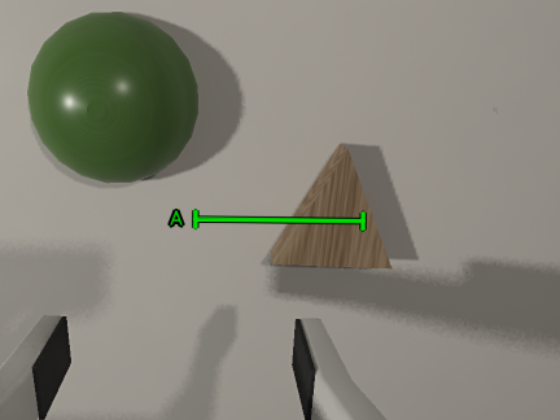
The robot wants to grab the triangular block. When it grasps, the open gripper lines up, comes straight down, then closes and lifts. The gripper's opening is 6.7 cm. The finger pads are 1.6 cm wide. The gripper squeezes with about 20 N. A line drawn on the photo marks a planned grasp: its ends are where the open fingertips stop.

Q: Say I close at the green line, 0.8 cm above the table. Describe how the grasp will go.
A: A finger hits the triangular block on the way in.
